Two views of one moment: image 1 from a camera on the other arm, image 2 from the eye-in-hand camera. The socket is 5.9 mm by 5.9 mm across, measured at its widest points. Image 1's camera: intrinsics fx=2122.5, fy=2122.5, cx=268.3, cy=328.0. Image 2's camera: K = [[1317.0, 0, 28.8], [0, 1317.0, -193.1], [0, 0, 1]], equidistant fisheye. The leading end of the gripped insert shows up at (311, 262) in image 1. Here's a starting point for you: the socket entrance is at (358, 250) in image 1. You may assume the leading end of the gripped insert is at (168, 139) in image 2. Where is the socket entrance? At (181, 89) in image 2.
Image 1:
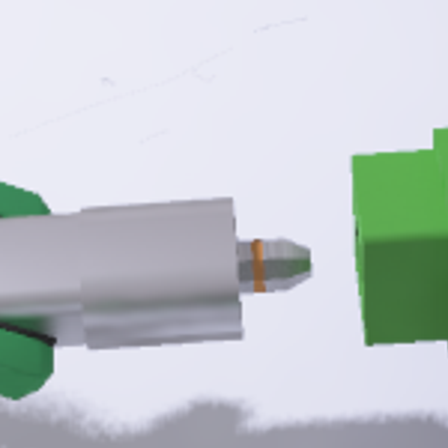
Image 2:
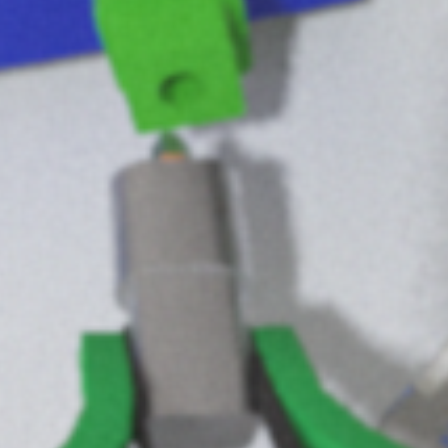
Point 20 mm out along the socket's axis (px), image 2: (196, 219)

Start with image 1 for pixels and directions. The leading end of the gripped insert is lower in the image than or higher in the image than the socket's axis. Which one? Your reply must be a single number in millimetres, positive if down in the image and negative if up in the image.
1
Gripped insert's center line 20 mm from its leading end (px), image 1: (113, 276)

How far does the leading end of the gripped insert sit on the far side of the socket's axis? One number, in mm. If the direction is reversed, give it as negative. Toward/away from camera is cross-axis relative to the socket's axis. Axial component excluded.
4

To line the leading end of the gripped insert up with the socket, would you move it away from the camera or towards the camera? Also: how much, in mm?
4 mm towards
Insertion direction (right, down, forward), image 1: [1.00, -0.07, 0.00]
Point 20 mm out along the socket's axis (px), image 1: (157, 264)
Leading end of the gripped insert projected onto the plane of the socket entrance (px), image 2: (165, 110)
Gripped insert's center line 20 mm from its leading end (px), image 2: (182, 272)
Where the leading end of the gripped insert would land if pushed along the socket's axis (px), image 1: (357, 259)
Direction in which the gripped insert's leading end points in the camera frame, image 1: [1.00, -0.07, 0.00]
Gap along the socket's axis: 5 mm
